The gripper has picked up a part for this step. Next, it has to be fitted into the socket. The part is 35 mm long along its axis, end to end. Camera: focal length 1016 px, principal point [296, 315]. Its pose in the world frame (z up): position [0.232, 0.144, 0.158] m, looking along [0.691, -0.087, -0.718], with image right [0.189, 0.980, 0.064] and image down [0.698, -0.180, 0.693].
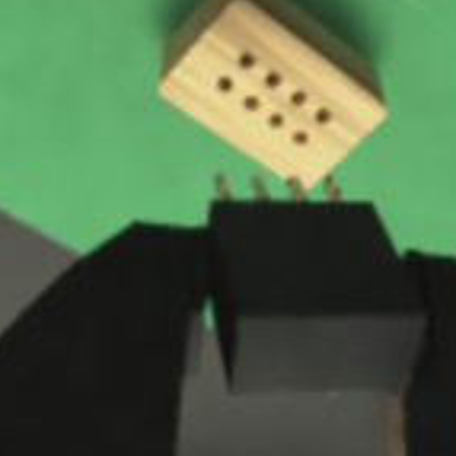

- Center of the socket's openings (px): [274, 101]
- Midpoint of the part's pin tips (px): [272, 197]
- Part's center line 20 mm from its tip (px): [302, 279]
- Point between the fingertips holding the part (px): [302, 269]
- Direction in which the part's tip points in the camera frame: [-0.20, -0.60, 0.78]
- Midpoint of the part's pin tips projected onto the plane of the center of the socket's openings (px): [265, 109]
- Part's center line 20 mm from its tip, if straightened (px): [280, 295]
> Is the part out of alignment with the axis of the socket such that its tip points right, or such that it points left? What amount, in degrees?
8° left
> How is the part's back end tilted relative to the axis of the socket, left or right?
Right
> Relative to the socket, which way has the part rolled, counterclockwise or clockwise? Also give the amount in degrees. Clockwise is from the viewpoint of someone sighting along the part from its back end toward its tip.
33° counterclockwise
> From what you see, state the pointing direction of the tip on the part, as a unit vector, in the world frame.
[0.08, -0.15, -0.98]
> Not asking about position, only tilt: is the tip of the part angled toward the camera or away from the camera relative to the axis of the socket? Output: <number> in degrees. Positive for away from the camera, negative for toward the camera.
6
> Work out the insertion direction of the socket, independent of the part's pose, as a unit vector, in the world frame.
[0.00, 0.00, -1.00]
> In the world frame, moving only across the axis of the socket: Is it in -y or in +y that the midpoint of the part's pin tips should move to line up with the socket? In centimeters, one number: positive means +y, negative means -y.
0.17
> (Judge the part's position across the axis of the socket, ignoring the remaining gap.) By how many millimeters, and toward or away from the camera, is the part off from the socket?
1.4 mm away from the camera.
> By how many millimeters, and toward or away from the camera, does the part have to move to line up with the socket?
1.4 mm toward the camera.
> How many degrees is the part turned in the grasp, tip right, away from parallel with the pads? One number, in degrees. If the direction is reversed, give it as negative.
-10
